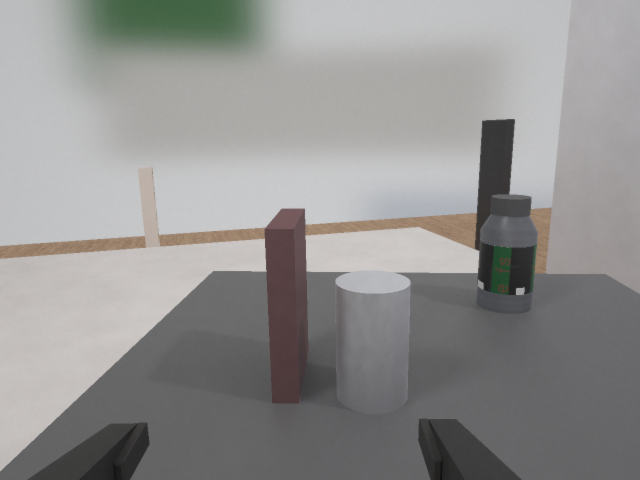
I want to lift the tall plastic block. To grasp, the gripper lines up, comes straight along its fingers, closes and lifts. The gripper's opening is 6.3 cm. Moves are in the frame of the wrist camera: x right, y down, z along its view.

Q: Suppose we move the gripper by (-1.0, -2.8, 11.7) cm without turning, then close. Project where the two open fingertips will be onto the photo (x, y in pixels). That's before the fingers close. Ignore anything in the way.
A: (216, 275) and (346, 273)

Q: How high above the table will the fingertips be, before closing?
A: 6.8 cm

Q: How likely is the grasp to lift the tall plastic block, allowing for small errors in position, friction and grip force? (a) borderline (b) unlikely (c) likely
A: a
